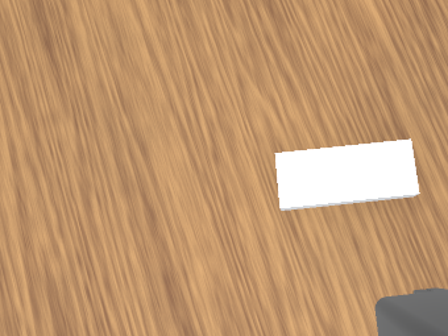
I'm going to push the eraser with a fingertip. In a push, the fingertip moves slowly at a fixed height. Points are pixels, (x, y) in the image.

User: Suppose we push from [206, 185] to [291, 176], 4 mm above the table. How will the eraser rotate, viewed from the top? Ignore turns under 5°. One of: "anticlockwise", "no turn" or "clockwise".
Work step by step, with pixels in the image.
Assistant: In the image, it goes mostly right.
The center of mass is at [345, 175].
The push's line passes through the center of mass.
Pushing right, through the center of mass, slides it with almost no turn.
Answer: no turn
